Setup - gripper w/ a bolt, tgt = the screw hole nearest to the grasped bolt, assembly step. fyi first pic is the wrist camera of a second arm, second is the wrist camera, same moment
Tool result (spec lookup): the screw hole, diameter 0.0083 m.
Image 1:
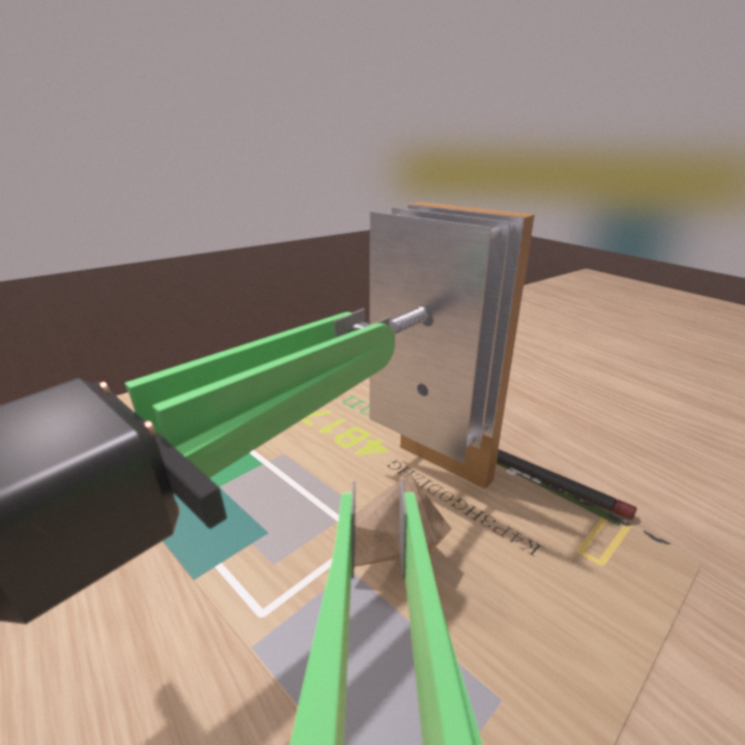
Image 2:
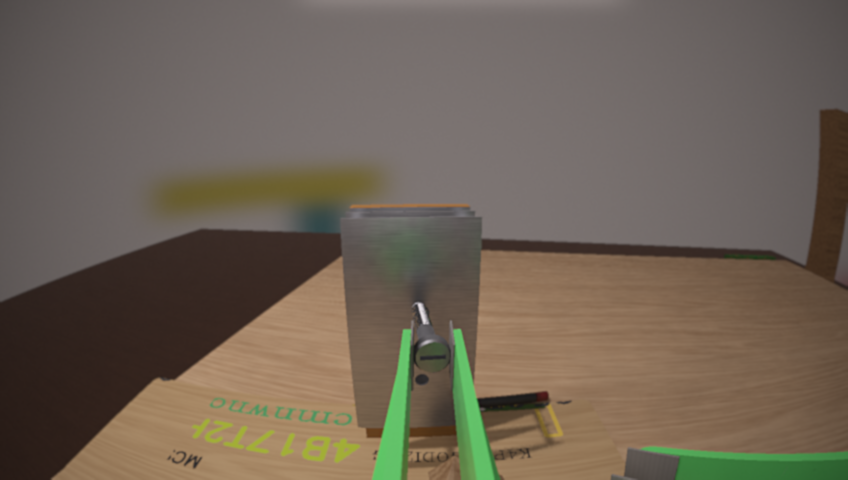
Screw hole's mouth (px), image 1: (427, 319)
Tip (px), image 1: (421, 314)
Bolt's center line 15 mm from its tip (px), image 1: (406, 320)
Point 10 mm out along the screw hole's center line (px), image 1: (416, 324)
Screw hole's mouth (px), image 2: (421, 312)
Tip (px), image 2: (418, 309)
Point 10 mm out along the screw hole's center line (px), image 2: (422, 320)
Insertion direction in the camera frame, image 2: [-0.06, -0.23, 0.97]
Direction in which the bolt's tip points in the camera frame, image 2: [-0.11, -0.18, 0.98]
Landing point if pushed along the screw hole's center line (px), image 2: (418, 307)
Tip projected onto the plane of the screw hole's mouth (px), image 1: (424, 312)
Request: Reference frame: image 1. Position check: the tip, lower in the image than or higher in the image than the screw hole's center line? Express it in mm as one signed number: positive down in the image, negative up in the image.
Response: -3.7
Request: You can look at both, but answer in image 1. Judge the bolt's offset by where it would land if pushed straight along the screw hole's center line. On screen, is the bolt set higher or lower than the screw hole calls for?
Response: higher
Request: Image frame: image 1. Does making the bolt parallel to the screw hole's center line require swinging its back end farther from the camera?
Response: Yes
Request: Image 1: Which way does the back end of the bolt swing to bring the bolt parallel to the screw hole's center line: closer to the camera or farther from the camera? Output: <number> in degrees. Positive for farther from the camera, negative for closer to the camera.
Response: 4
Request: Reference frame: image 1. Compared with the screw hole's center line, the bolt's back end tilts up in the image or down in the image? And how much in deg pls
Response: 0°
